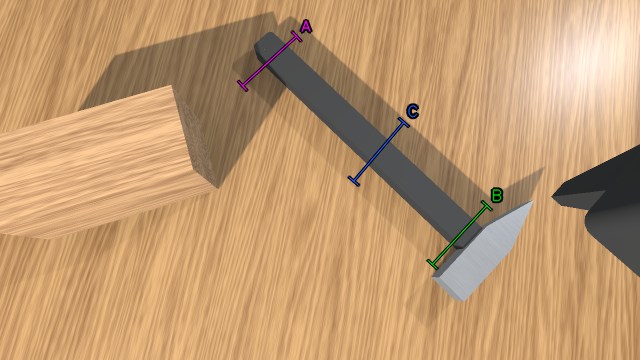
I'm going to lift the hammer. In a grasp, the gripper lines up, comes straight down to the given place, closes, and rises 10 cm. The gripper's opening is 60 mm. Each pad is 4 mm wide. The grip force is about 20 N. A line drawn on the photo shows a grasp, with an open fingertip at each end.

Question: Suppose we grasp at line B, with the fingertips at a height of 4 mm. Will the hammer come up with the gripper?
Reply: Yes.
